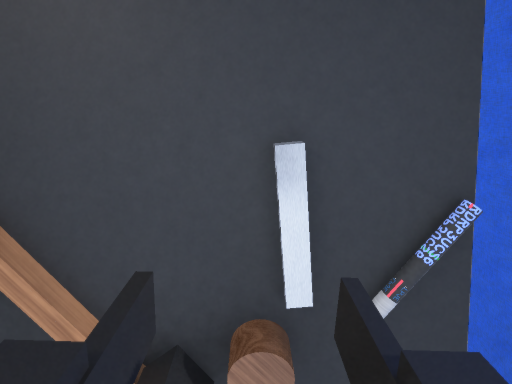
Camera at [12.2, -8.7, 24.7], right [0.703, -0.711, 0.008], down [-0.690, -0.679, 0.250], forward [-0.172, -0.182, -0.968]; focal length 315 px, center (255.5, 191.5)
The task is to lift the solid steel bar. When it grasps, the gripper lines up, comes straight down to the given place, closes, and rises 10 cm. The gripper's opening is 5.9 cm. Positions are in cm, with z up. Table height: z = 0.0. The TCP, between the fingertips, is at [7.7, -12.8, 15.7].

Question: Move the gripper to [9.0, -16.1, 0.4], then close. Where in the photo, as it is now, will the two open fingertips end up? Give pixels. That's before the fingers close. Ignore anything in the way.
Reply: [254, 204] and [327, 207]

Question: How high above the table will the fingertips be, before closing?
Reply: 0.4 cm

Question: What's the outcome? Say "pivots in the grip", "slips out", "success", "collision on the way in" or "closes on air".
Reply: success

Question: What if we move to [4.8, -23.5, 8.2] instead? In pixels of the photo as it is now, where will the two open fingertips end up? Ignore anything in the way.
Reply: [292, 364] and [384, 366]

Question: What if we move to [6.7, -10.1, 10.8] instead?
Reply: [128, 215] and [255, 219]

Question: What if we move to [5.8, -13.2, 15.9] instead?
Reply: [125, 346] and [303, 351]

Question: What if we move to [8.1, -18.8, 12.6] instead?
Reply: [284, 338] and [414, 341]
